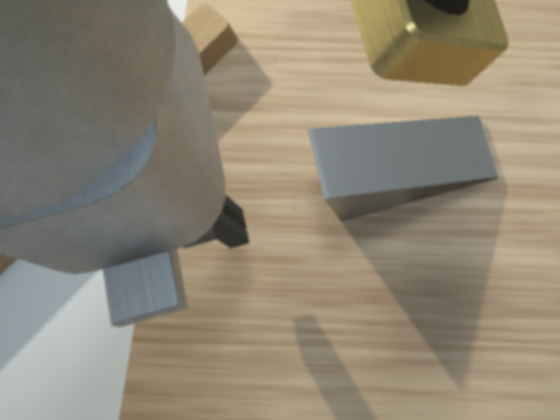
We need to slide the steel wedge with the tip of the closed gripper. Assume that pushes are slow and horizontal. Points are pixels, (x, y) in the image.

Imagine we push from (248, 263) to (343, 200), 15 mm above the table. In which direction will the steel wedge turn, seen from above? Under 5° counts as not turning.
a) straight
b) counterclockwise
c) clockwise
a
